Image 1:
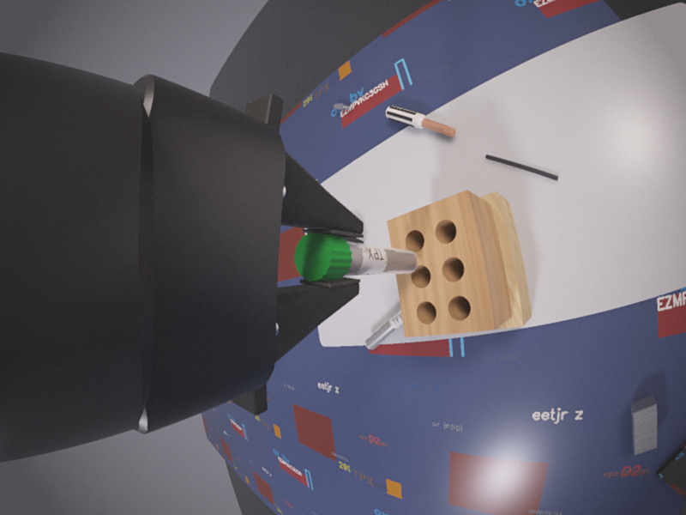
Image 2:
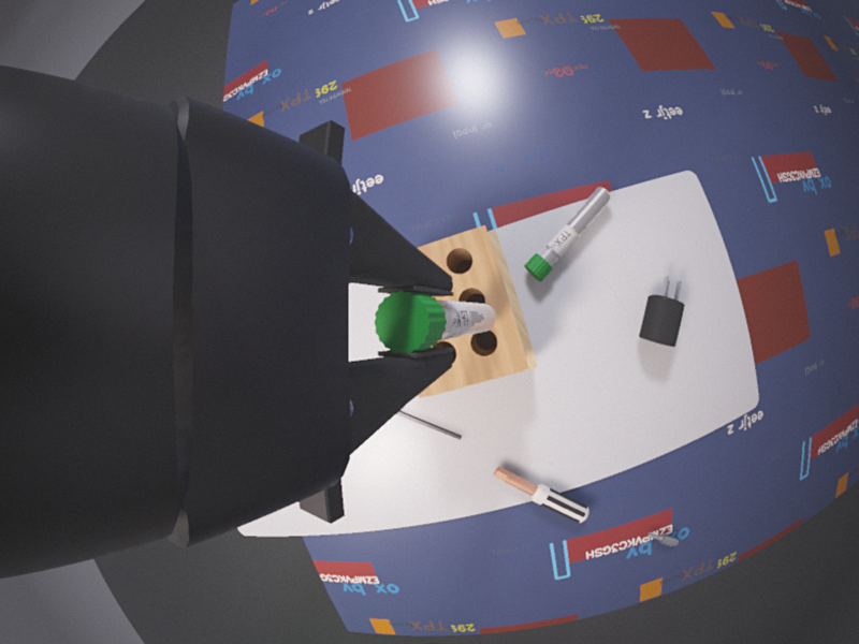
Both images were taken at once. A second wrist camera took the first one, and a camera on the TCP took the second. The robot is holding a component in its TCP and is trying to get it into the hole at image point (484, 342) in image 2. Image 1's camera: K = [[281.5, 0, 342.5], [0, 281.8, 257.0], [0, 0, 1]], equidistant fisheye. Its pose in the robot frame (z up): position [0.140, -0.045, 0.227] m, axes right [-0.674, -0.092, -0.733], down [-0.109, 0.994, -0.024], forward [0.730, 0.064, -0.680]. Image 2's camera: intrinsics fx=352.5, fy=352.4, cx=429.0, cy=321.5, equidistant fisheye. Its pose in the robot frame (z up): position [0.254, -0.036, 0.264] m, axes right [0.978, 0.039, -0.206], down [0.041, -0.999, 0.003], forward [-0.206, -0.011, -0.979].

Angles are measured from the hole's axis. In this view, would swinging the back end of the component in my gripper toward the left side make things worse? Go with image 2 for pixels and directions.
Yes

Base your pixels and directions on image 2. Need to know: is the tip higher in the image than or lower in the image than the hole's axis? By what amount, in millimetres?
14 mm higher

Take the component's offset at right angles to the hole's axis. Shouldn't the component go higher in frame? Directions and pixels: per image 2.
No

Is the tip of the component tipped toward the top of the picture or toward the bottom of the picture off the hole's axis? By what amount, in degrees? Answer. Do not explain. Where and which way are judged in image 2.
1° up
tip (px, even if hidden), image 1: (408, 261)
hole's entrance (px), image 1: (414, 241)
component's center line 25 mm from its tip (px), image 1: (392, 261)
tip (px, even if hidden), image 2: (483, 317)
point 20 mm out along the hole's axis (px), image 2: (481, 345)
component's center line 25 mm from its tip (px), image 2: (469, 318)
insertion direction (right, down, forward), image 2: [0.21, 0.00, 0.98]
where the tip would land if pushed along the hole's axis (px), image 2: (483, 317)
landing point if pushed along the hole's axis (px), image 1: (413, 262)
